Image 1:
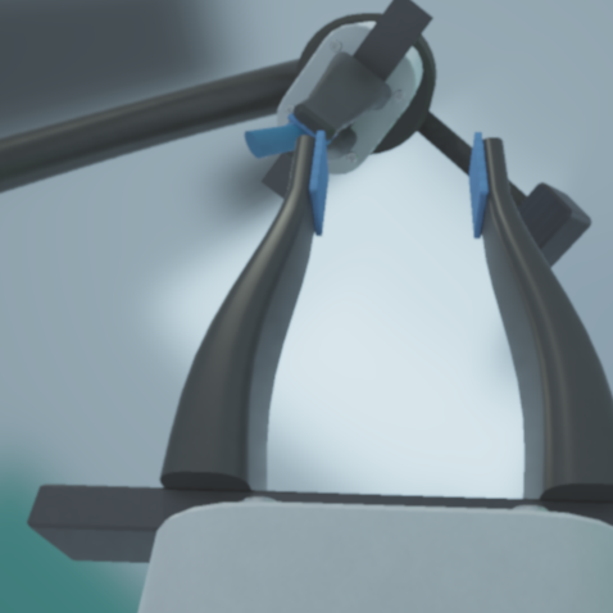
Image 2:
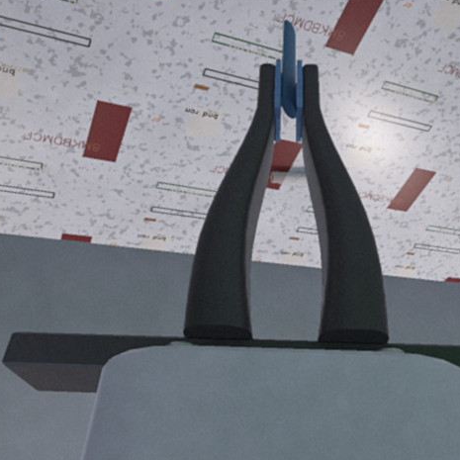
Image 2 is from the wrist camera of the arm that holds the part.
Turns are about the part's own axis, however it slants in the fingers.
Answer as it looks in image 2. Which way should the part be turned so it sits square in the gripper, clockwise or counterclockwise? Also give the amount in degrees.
Clockwise, 24 degrees

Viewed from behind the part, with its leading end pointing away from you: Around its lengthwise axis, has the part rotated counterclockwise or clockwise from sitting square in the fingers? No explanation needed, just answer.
Counterclockwise

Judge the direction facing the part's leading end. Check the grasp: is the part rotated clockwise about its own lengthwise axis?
Yes
